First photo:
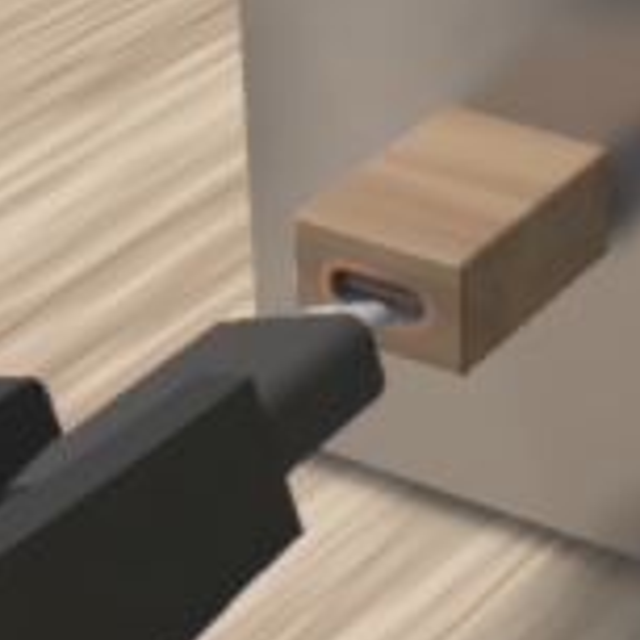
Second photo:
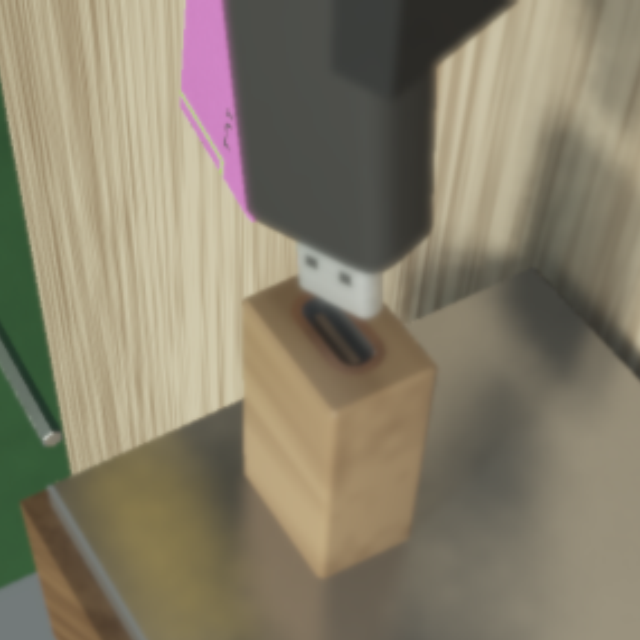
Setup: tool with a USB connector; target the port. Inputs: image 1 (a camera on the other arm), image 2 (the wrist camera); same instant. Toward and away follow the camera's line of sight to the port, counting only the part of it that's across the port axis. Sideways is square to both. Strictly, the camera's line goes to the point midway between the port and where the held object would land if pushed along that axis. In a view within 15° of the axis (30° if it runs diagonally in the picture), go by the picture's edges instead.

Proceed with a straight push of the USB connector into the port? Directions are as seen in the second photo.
No. Swing the USB connector's back end 6° right, pivoting on its tip. Turn it 18° clockwise, as seen from its back end. Then push it straight in.
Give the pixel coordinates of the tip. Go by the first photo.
(349, 318)
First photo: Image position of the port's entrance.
(377, 296)
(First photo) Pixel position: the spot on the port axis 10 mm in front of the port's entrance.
(300, 356)
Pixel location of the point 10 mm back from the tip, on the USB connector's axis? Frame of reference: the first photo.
(278, 374)
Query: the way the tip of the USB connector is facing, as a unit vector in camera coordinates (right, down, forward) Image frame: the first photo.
[0.37, -0.31, 0.88]
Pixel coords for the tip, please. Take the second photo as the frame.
(340, 295)
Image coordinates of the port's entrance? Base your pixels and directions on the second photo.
(337, 330)
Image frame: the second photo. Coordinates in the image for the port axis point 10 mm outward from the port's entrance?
(344, 229)
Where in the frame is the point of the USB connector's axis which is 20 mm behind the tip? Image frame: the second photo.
(329, 56)
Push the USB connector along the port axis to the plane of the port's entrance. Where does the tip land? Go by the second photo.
(338, 330)
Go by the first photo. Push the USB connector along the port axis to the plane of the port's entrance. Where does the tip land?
(377, 296)
